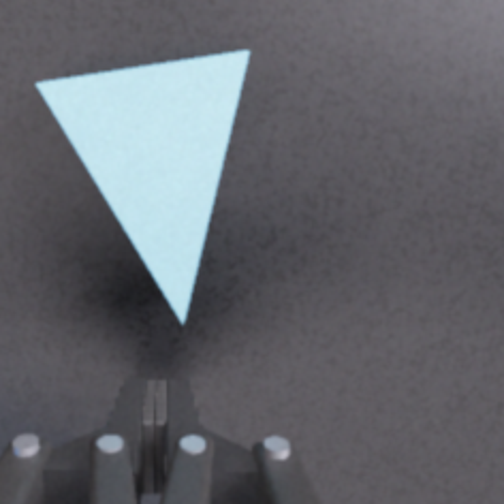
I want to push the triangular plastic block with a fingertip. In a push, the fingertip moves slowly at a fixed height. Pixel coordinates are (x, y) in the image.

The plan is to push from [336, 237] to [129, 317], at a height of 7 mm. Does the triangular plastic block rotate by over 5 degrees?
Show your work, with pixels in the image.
In the image, it goes mostly left.
The center of mass is at [158, 151].
The push's line passes below the center of mass.
Pushing left, below the center of mass, turns it clockwise.
Answer: Yes
